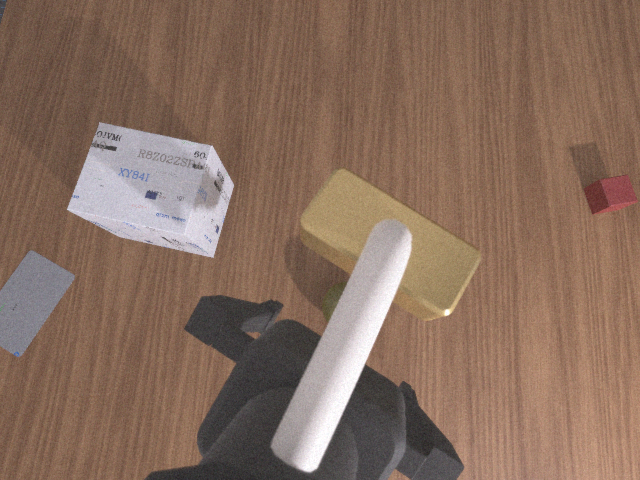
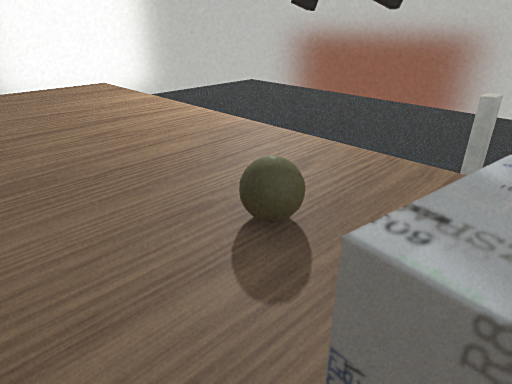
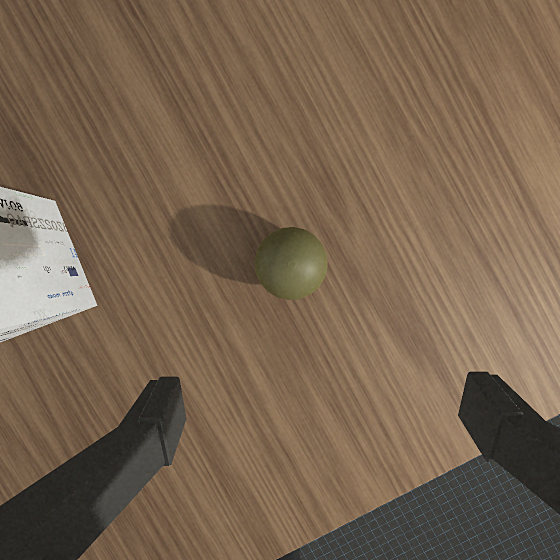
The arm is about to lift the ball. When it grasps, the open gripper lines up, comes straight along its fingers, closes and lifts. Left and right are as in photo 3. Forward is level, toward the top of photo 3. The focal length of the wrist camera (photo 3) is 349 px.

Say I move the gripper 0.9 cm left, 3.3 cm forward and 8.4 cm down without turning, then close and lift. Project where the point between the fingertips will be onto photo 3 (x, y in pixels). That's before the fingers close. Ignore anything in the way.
(290, 275)

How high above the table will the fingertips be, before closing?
4.9 cm

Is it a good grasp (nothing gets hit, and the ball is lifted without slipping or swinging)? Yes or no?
No

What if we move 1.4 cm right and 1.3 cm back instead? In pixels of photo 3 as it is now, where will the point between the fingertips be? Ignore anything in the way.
(366, 439)

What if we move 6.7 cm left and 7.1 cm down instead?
(174, 341)
